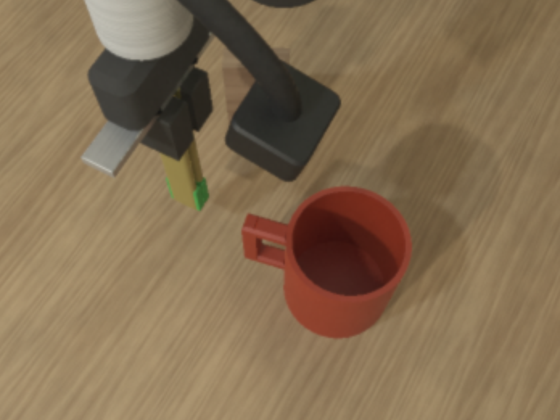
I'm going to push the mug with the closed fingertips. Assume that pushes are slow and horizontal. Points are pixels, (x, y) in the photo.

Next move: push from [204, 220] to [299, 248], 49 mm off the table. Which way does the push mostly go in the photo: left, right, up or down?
right

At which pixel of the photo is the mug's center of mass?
[331, 266]

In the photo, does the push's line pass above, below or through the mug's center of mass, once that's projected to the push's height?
Through it

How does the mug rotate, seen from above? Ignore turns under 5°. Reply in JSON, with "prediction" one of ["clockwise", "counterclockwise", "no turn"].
{"prediction": "no turn"}
